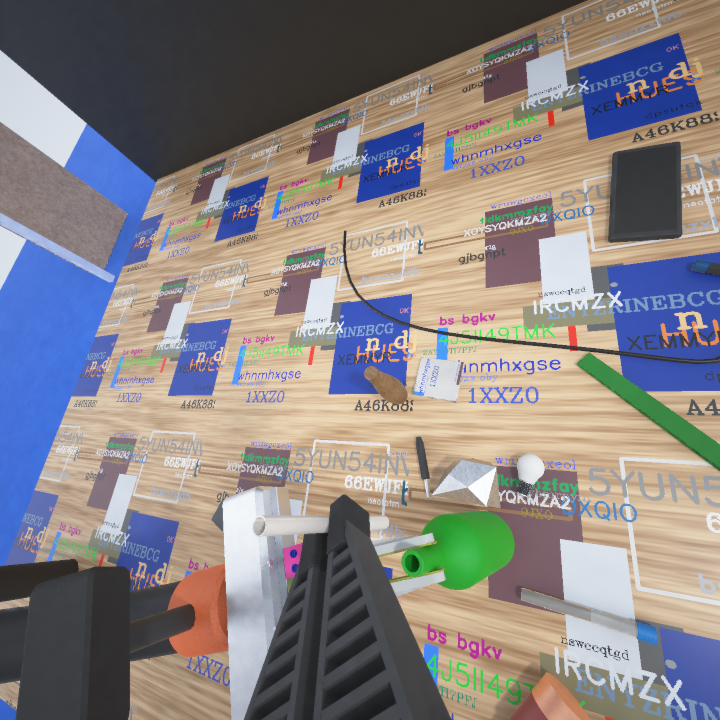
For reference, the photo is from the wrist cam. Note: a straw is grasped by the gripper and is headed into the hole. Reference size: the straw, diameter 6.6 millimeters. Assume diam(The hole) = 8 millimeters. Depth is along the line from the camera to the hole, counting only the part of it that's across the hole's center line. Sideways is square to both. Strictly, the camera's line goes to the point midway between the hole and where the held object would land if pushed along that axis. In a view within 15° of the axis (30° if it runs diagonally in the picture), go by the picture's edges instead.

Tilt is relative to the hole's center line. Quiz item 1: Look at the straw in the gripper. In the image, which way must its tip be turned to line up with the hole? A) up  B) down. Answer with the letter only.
A
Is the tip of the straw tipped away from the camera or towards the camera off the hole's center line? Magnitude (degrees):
1.3° away
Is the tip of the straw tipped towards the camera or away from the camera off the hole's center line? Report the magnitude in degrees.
1.3° away
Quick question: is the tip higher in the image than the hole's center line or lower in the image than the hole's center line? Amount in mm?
21.1 mm higher
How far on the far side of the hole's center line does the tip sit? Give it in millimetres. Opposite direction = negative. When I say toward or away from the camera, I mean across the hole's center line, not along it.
9.9
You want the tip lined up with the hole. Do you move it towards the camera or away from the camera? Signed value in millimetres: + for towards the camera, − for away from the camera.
9.9
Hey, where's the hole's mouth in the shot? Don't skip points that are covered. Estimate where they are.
(411, 563)
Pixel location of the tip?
(383, 522)
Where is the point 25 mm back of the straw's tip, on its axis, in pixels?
(359, 522)
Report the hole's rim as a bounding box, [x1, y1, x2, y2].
[404, 554, 419, 572]
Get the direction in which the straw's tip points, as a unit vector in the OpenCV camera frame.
[0.54, 0.34, 0.77]
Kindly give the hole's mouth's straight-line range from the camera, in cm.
21.2 cm
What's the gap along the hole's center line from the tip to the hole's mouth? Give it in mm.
2.8 mm
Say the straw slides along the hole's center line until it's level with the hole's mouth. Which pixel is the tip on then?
(386, 521)
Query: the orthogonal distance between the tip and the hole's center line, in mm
23.3
